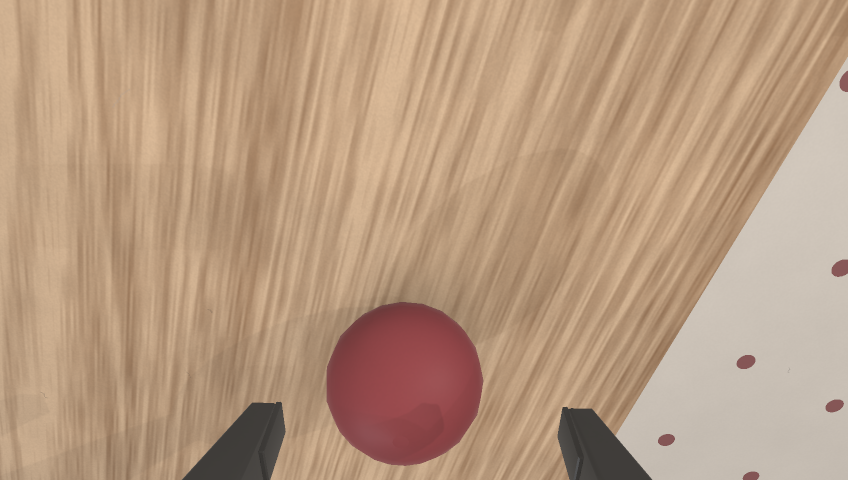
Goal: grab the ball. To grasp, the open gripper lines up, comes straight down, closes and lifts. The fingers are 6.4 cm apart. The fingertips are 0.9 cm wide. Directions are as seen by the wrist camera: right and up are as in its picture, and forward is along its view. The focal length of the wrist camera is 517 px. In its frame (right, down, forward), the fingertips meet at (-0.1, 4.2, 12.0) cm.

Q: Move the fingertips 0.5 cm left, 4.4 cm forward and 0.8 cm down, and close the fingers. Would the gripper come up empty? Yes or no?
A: No

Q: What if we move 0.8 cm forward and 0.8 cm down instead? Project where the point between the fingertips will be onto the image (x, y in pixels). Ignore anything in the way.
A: (421, 440)

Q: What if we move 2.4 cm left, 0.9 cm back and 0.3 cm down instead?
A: (309, 449)

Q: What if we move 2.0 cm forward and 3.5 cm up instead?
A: (422, 263)

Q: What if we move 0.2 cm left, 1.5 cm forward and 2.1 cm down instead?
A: (413, 479)

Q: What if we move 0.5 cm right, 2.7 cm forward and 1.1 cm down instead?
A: (439, 424)

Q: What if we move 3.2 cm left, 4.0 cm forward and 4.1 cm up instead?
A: (319, 242)
